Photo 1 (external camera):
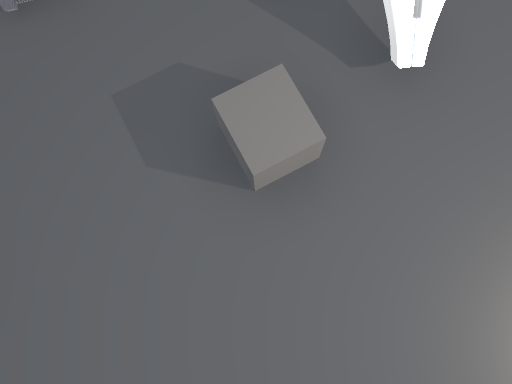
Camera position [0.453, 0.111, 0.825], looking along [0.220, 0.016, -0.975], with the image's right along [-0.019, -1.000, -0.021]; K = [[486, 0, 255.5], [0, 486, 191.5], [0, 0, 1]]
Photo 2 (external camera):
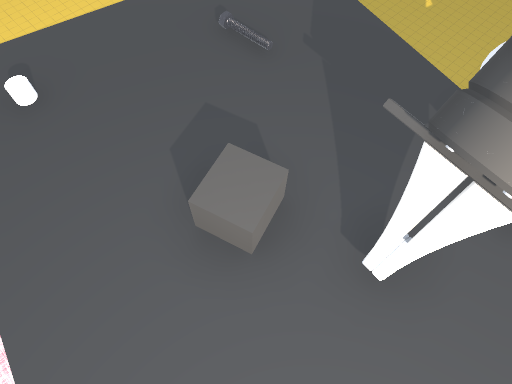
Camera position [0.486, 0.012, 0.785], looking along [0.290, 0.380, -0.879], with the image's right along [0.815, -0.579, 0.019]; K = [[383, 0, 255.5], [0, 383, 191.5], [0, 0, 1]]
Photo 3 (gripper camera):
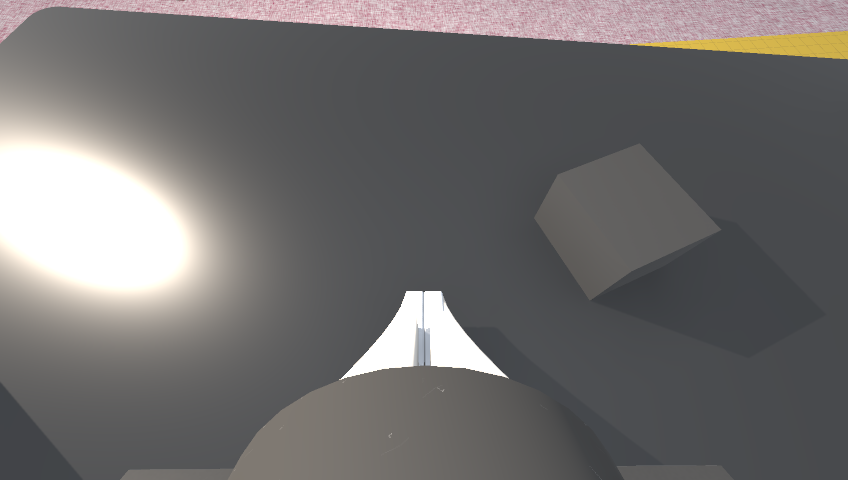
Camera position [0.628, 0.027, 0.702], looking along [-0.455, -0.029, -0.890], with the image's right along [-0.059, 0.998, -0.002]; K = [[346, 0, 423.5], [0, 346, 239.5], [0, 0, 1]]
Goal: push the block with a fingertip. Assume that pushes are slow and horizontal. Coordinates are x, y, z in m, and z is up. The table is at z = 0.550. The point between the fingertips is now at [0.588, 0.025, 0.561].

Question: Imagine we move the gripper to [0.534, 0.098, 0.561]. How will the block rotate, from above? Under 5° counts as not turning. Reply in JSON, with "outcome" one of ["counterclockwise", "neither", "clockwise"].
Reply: {"outcome": "clockwise"}
